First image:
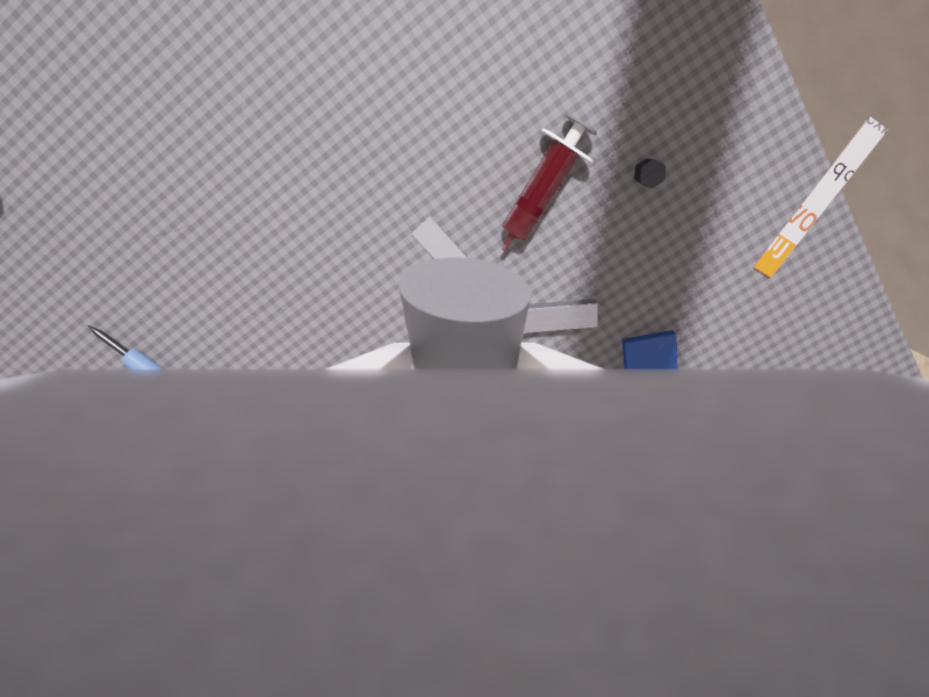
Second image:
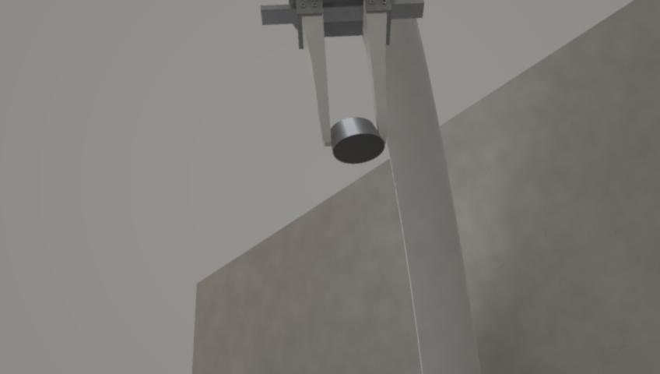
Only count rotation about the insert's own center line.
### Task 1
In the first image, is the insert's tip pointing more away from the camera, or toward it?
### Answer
away
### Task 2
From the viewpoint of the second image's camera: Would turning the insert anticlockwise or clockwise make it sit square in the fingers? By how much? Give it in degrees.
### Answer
clockwise, 7.6°
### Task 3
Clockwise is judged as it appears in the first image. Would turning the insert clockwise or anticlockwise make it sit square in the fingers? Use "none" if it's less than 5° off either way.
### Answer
anticlockwise
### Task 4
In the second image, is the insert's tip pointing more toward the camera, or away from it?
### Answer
toward
